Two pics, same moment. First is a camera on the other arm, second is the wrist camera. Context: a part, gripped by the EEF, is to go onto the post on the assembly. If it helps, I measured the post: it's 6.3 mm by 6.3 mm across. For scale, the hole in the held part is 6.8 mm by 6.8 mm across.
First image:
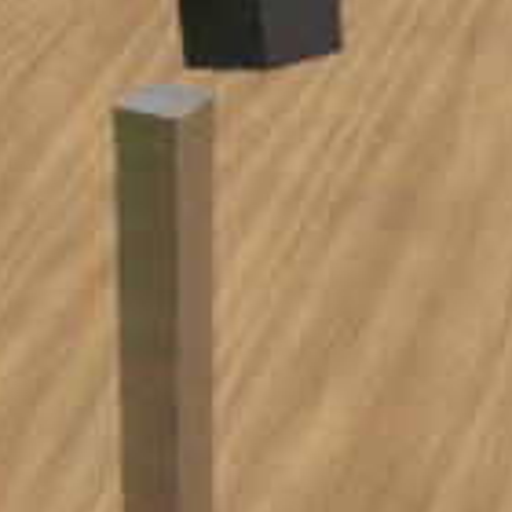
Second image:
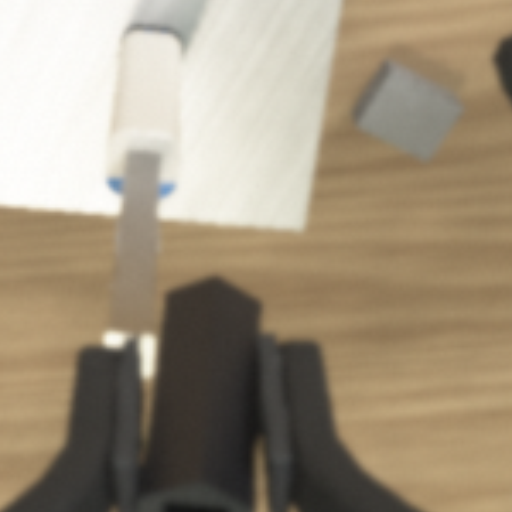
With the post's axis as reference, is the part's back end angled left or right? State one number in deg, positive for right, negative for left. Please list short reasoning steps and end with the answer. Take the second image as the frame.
Leading end at (211, 315)
20 mm back along its center line: (201, 437)
If it were straight, that would be at (215, 417)
The difference has a component of 12.9 px left
At about 9.42 px/mm, that's 12.9 / 9.42 = 1.4 mm
Its back end leans asin(1.4 / 20) = 4° that way, so its leading end points right
Answer: -4
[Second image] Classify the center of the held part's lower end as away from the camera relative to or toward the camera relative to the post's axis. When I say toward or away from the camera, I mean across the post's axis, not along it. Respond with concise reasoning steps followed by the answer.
The second image: leading end at (211, 315), post at (128, 355)
The first image: leading end at (261, 50), post at (164, 99)
Let g be the gap along the axis, d the offset away from the second image's camera, and s the offset to the right in the second image
s ≈ 10.3 mm
In the second image it looks -5.3 mm out along the axis: 0.56 g + 0.83 d - 0.05 s = -5.3
In the first image it looks 3.5 mm out along the axis: 0.92 g + 0.16 d - 0.35 s = 3.5
Solving: g = 9.9 mm, d = -12.4 mm
Answer: Toward
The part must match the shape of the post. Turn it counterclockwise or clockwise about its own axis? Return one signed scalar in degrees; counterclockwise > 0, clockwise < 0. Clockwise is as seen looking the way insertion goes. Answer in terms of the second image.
-1
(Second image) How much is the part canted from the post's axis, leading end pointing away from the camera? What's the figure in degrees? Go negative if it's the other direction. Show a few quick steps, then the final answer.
If it were straight, the part would be seen about 32° from end-on
It's seen about 40° from end-on
Its back end leans 40 - 32 = 8° away from the camera, so its leading end points toward the camera
Answer: -8
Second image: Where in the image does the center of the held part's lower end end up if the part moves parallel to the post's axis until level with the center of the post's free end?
(209, 274)
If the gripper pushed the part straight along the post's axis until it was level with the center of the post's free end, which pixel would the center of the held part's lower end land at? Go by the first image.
(260, 172)
